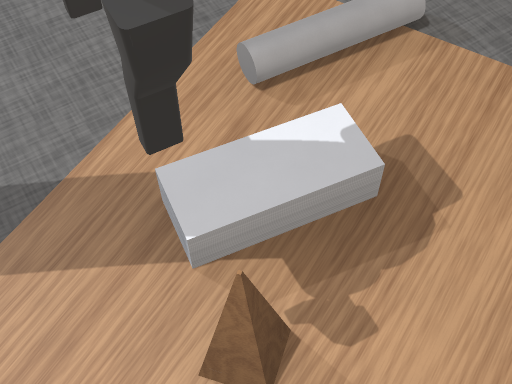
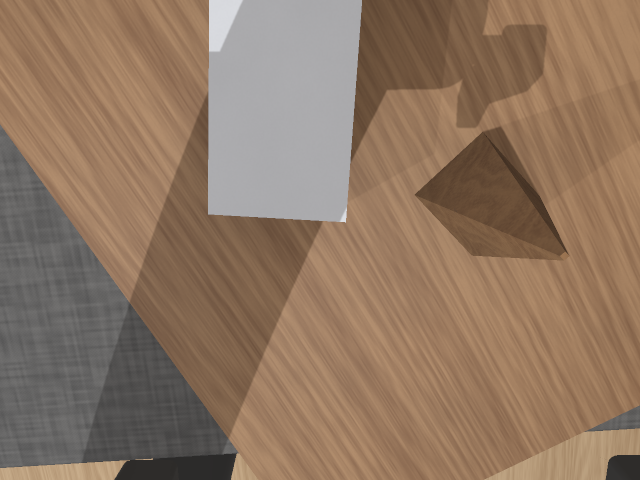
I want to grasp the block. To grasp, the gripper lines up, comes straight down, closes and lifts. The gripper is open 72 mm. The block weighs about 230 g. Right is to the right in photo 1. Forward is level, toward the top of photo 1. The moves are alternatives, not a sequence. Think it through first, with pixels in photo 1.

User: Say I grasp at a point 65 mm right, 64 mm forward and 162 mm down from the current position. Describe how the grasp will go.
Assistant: Open fingertips: (252, 142) and (307, 221)
Their height above the table: 15 mm
Way in: clear.
The fingers overlap it by 20 mm from their tips.
Width at the pads: 56 mm
Once gripped, the pads press on it head-on.
Weight: about 230 g
Center of mass: (269, 182), 7 mm horizontally from the middle of where it's gripped
The pads can hold that.
Answer: It's held firmly, and lifts cleanly.

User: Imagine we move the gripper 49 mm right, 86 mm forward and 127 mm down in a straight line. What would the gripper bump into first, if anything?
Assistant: Path of the gripper's tip: (119, 68) to (253, 119)
Height above the table: 177 mm to 49 mm
Nothing is in the way.
Answer: Nothing
